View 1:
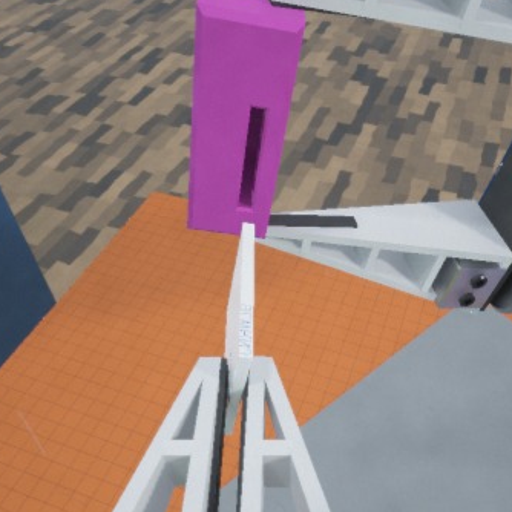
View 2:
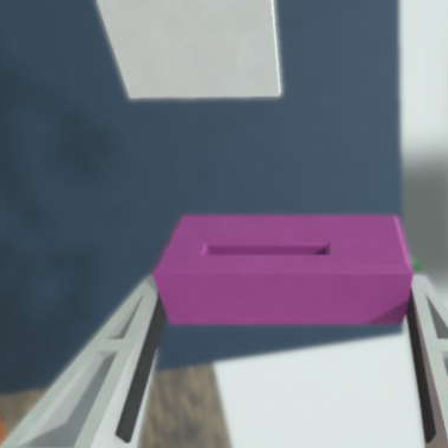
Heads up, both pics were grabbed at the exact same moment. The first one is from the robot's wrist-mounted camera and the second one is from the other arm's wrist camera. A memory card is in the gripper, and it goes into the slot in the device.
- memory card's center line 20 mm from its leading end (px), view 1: (236, 344)
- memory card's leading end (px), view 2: (205, 96)
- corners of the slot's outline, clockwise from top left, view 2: (207, 243), (326, 243), (326, 253), (203, 253)
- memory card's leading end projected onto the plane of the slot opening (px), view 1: (245, 189)
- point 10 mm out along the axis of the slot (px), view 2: (261, 205)
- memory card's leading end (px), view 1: (239, 269)
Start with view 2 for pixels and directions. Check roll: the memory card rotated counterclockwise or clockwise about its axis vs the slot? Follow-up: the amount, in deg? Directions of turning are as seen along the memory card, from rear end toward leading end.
2 deg clockwise
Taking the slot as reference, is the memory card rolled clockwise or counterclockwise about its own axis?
clockwise
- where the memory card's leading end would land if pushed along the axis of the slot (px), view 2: (233, 247)
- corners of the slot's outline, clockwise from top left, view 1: (250, 108), (266, 110), (251, 210), (237, 208)
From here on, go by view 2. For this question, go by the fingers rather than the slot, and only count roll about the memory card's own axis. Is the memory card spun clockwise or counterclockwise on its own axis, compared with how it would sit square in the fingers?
clockwise
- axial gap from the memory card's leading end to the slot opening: 29.6 mm
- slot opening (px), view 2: (266, 248)
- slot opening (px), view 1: (251, 163)
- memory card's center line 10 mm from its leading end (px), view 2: (190, 21)
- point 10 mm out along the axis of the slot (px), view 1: (249, 187)
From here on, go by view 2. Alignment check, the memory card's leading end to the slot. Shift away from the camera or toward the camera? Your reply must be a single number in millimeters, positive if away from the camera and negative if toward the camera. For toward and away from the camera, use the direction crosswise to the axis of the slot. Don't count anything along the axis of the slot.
-1.9
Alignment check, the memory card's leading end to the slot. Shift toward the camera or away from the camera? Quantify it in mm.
1.9 mm toward
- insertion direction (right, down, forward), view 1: [0.01, -0.77, 0.64]
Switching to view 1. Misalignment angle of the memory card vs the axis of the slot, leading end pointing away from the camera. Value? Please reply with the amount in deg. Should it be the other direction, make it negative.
-1
